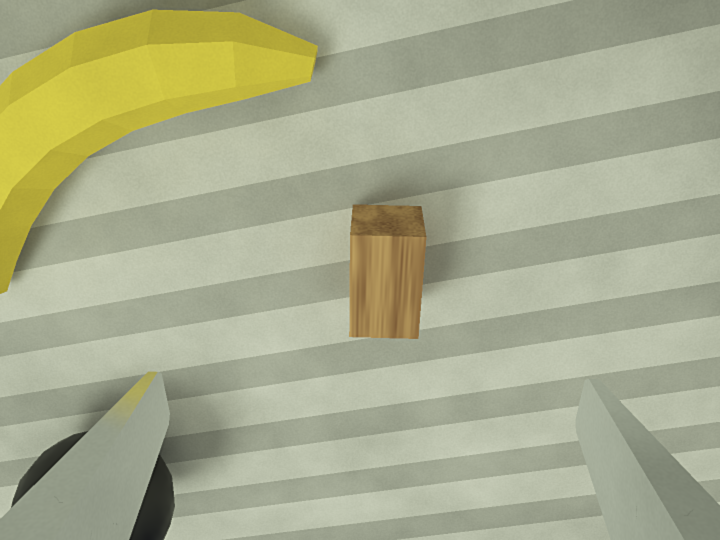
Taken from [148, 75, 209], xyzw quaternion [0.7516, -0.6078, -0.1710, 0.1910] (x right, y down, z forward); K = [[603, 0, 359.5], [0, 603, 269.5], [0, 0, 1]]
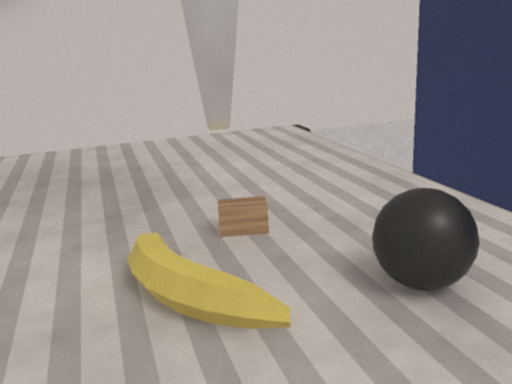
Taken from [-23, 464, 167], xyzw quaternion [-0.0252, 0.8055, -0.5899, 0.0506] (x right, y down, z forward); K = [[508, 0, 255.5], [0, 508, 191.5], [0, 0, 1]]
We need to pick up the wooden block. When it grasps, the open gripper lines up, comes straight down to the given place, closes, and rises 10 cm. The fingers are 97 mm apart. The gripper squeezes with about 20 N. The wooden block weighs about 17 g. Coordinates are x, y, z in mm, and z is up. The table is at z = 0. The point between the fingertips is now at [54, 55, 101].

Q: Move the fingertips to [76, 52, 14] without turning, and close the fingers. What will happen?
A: The fingers miss it, and close on air.

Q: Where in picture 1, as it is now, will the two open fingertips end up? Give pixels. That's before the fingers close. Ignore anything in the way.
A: [256, 176] and [541, 178]

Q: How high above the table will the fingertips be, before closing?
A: 14 mm
